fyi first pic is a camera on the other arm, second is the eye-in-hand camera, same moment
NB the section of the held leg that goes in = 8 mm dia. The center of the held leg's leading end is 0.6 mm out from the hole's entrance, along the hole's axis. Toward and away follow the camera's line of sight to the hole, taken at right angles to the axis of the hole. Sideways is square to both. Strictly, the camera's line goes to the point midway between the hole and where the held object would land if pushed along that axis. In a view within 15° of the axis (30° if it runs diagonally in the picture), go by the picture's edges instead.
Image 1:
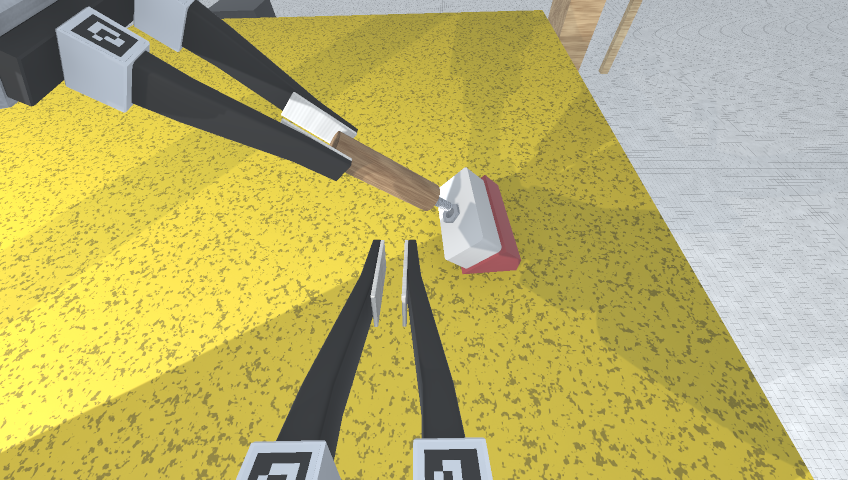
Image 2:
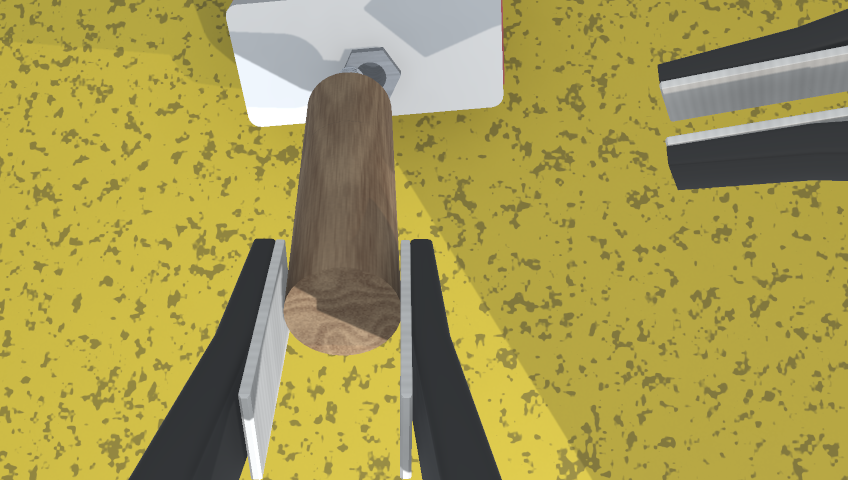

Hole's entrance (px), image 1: (449, 212)
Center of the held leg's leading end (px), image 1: (448, 207)
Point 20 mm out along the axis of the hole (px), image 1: (432, 202)
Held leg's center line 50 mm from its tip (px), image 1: (398, 181)
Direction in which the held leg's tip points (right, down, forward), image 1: [0.76, 0.30, 0.57]
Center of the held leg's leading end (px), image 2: (350, 79)
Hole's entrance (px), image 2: (370, 77)
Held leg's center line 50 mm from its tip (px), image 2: (347, 170)
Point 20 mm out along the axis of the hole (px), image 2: (367, 106)
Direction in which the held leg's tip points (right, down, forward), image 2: [-0.06, -0.59, 0.80]
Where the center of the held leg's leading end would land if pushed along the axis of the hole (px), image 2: (350, 78)
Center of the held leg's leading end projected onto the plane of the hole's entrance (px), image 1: (449, 207)

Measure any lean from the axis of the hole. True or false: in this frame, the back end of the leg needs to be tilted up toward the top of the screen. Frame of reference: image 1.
True

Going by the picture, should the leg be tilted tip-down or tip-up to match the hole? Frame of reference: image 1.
tip-down

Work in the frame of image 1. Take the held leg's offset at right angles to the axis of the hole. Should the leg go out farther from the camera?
No

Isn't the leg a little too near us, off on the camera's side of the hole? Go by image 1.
No

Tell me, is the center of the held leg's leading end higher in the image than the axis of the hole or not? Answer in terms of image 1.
Yes

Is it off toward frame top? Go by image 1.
Yes

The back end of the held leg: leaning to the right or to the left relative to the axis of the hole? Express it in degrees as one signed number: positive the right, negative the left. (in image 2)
3
